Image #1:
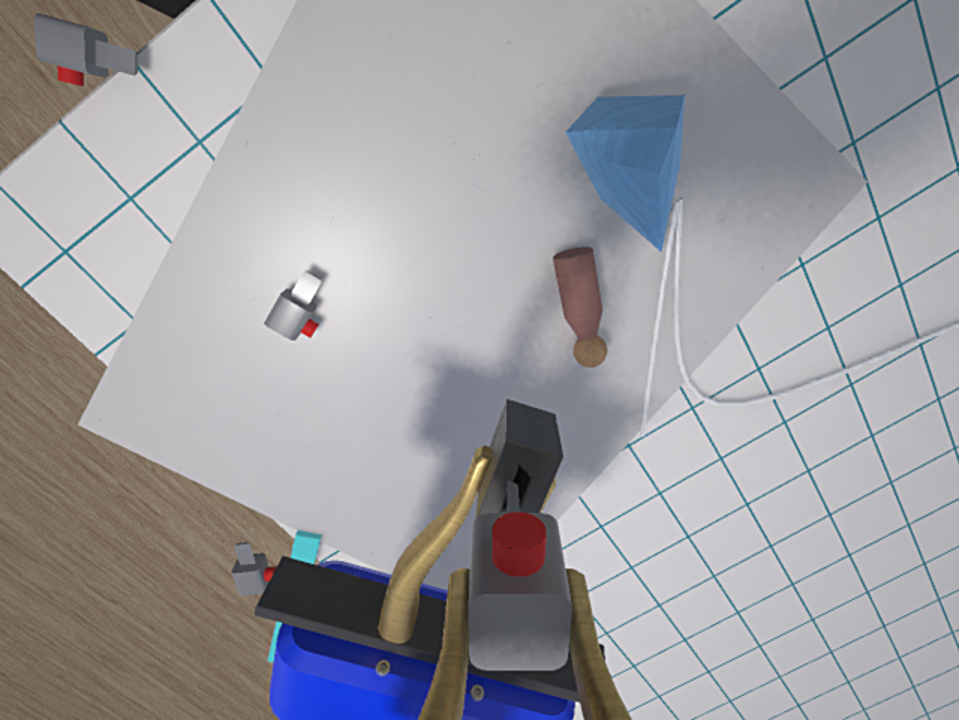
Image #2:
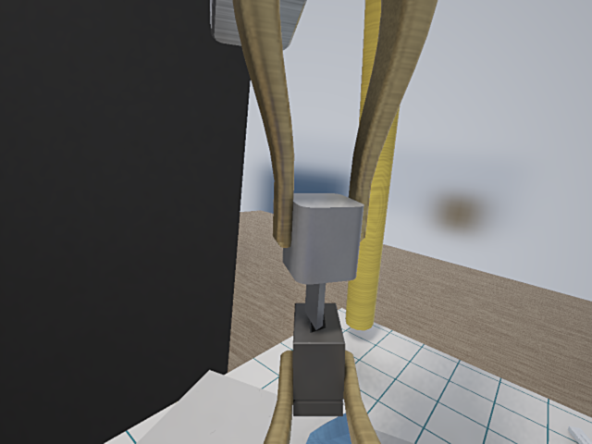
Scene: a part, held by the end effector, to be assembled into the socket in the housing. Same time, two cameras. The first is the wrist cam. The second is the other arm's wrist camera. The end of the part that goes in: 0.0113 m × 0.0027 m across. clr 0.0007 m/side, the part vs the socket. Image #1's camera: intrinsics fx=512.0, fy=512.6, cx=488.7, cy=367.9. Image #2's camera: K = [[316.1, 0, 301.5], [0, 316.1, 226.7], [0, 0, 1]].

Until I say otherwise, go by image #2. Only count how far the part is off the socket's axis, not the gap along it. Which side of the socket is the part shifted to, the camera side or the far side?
The camera side, 1.7 mm.

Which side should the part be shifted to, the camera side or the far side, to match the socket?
The far side, 1.7 mm.

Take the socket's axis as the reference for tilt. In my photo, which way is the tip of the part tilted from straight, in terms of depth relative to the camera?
Away from the camera

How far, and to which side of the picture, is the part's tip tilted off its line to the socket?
3° to the left

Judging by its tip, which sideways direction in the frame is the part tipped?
Left

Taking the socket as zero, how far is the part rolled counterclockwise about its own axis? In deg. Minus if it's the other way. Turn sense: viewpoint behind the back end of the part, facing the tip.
18

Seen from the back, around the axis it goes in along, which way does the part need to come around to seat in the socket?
Clockwise
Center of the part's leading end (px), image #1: (512, 497)
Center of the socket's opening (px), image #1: (518, 490)
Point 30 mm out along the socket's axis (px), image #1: (520, 577)
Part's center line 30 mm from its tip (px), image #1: (517, 593)
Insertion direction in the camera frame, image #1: [0.04, -0.35, 0.94]
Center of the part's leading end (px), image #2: (314, 320)
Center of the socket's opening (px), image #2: (317, 320)
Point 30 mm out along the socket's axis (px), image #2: (318, 230)
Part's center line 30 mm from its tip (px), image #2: (320, 230)
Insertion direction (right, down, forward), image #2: [0.00, 0.98, 0.22]
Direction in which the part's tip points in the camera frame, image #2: [-0.05, 0.96, 0.27]
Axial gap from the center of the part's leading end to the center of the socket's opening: 0.9 mm
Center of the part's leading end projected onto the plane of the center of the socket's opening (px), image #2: (314, 322)
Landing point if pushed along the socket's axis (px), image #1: (512, 494)

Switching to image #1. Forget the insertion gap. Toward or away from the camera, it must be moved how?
Toward the camera

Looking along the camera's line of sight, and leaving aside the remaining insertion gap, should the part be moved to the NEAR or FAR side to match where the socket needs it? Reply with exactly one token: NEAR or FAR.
NEAR
